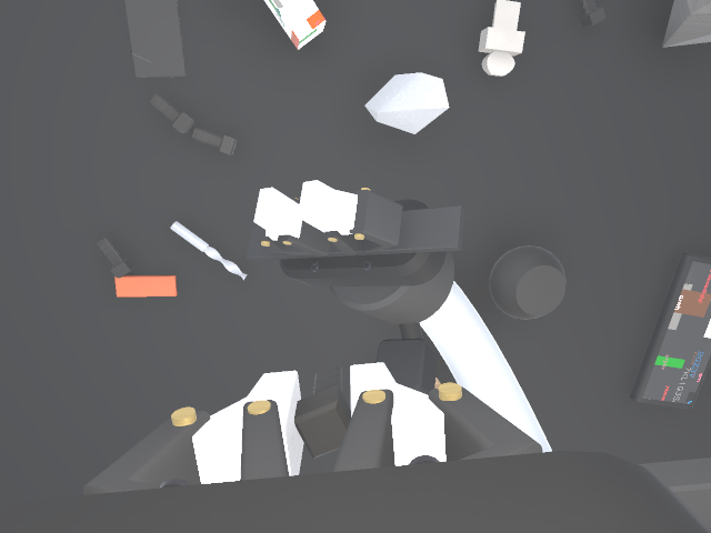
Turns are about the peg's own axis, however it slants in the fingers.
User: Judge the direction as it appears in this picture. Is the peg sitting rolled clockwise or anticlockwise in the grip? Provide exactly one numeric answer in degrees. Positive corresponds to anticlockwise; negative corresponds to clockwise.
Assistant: 18
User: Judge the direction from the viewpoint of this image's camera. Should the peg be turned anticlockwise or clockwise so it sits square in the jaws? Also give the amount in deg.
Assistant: Clockwise, 18°
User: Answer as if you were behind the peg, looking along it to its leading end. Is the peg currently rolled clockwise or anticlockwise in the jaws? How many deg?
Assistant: Anticlockwise, 18°
